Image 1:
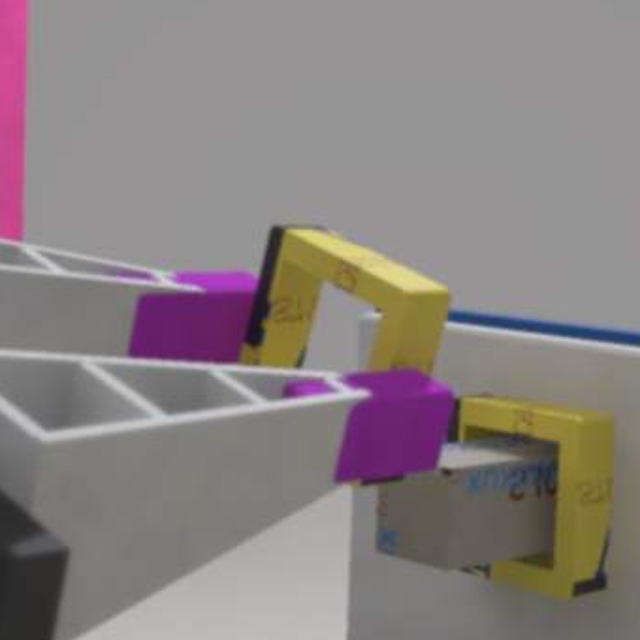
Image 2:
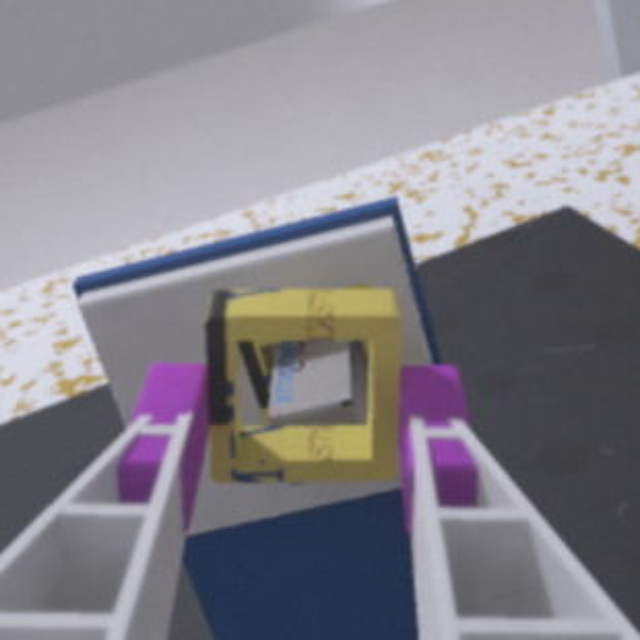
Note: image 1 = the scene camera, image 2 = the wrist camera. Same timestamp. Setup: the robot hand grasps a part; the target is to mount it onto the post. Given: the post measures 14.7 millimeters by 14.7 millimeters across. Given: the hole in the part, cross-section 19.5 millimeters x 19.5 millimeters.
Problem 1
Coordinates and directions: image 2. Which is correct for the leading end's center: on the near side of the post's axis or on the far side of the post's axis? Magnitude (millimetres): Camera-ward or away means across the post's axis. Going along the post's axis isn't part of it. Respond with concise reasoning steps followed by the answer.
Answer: Image 2: leading end at (303, 370), post at (320, 443)
Image 1: leading end at (359, 351), post at (412, 510)
Let g be the gap along the axis, d the offset away from image 2's camera, and s the offset to the right in image 2
s ≈ -3.0 mm
In image 2 it looks -10.5 mm out along the axis: 0.59 g + 0.81 d + 0.01 s = -10.5
In image 1 it looks -22.2 mm across the axis (down is positive): 0.84 d + 0.55 s = -22.2
Solving: g = 15.8 mm, d = -24.5 mm
Final answer: Near side, 24.5 mm
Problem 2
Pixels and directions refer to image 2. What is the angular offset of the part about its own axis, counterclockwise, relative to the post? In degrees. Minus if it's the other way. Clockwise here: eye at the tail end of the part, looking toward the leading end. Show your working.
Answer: Across its leading end, its midline runs from (213, 370) to (394, 369)
Matched to the post, that would run from (217, 392) to (391, 347)
So it's rolled about 16° clockwise
Final answer: -16
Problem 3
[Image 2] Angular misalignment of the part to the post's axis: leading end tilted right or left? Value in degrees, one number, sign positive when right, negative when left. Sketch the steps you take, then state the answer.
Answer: Leading end at (303, 370)
10 mm back along its center line: (303, 408)
If it were straight, that would be at (302, 409)
The difference has a component of 1.6 px right
At about 7.13 px/mm, that's 1.6 / 7.13 = 0.2 mm
Its tail end leans asin(0.2 / 10) = 1° that way, so its leading end points left
Final answer: -1
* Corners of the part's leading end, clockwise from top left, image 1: (317, 223), (455, 291), (403, 485), (273, 405)
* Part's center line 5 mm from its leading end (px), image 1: (332, 352)
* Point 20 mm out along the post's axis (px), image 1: (308, 527)
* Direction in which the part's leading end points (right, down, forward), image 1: [0.69, -0.03, 0.72]
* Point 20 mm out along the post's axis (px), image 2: (319, 523)
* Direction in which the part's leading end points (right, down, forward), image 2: [-0.02, -0.31, 0.95]
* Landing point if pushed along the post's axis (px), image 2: (306, 318)
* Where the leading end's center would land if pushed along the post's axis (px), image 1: (441, 346)
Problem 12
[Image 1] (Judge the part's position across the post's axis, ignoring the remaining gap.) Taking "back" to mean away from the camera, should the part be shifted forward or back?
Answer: back
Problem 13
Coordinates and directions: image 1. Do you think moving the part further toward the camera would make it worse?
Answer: Yes
